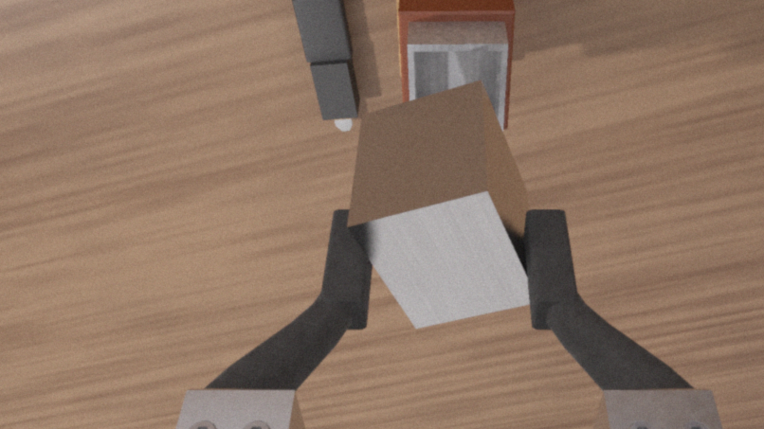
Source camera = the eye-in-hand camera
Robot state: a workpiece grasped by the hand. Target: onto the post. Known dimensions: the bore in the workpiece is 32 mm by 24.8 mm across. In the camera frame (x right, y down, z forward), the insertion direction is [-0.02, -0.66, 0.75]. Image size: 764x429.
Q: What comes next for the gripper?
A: Tilt the workpiece's tail end 3 deg toward the camera, pivoting on its leading end. Turn it 20 deg clockwise, as seen from its tail end. Move the workpiece 3 mm right and 5 mm toward the camera. Then slide it straight on.

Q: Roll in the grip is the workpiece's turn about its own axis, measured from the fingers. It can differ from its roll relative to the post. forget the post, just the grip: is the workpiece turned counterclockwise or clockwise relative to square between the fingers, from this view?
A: counterclockwise

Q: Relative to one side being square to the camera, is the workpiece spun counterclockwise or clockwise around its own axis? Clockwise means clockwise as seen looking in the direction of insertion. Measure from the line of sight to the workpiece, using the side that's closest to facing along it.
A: counterclockwise

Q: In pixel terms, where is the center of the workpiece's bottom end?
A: (448, 153)

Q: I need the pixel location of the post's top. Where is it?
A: (457, 99)

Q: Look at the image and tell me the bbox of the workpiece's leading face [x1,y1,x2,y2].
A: [362, 78, 526, 216]

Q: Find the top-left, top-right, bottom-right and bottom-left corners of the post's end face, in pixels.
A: (407, 44), (508, 43), (502, 148), (411, 149)

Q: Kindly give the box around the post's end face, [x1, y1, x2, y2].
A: [407, 43, 508, 149]

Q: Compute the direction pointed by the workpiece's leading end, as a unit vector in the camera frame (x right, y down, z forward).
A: [0.00, -0.70, 0.71]

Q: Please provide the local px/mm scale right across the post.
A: 4.1

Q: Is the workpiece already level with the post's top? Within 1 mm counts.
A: no

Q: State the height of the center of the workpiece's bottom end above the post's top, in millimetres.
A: 14 mm

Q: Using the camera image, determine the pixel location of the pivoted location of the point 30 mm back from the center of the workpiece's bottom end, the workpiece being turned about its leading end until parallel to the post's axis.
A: (450, 245)

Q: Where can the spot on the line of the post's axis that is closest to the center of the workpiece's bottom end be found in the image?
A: (458, 134)

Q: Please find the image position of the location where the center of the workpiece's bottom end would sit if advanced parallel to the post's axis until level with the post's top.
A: (447, 118)
